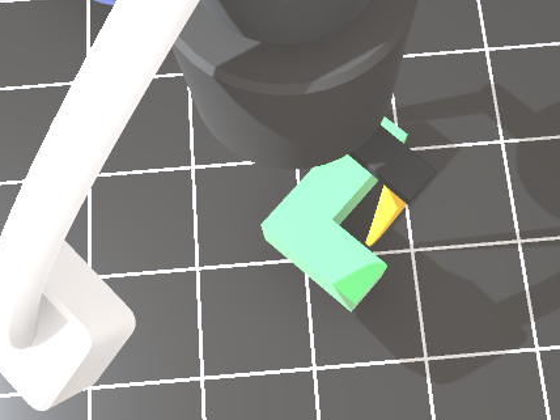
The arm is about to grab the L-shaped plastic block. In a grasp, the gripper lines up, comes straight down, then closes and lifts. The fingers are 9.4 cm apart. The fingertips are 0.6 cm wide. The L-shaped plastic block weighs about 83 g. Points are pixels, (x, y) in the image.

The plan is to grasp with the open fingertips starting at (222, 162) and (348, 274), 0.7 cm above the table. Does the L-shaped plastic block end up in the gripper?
No
